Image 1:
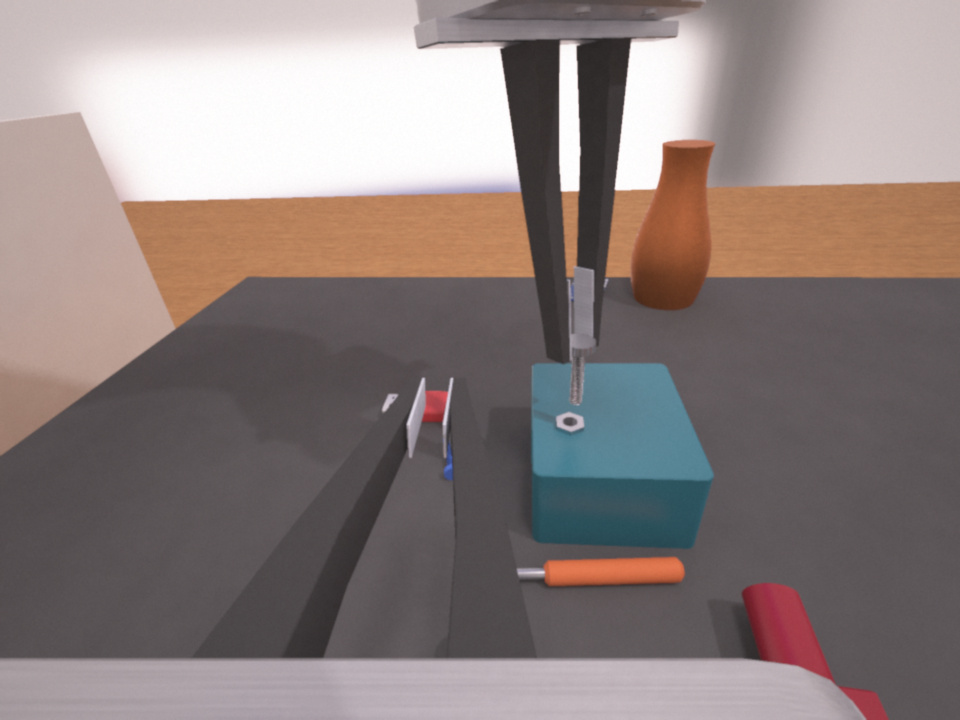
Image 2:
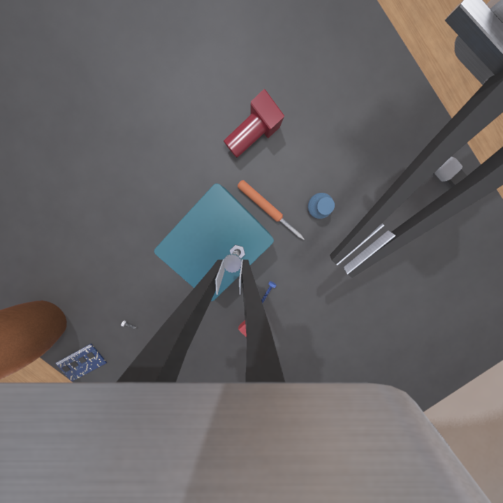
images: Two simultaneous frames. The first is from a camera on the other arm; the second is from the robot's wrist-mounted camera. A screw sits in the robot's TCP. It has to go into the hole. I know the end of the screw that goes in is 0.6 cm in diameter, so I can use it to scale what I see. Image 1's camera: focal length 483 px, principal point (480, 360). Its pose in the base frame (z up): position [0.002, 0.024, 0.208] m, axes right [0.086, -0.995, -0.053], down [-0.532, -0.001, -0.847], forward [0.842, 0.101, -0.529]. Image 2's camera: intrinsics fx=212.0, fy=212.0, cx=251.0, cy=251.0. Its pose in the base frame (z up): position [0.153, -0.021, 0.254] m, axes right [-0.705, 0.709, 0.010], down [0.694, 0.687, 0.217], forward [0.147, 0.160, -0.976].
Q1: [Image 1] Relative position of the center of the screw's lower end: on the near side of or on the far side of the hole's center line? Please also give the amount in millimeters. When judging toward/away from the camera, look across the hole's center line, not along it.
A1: Near side, 0.5 mm
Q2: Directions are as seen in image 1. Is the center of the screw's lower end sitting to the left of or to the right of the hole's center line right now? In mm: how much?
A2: Right, 2.0 mm
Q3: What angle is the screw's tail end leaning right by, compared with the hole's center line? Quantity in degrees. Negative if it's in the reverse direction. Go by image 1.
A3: 0
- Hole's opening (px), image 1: (570, 421)
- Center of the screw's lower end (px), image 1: (575, 401)
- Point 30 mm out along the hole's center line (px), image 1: (572, 371)
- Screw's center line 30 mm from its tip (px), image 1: (579, 348)
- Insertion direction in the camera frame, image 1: [0.05, 0.85, 0.53]
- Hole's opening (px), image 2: (237, 252)
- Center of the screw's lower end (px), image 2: (235, 253)
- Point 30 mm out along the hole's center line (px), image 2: (235, 260)
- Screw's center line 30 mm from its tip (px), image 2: (232, 262)
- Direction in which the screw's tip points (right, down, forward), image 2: [0.00, -0.22, 0.98]
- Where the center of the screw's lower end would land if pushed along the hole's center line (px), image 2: (236, 250)
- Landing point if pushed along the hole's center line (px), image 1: (574, 422)
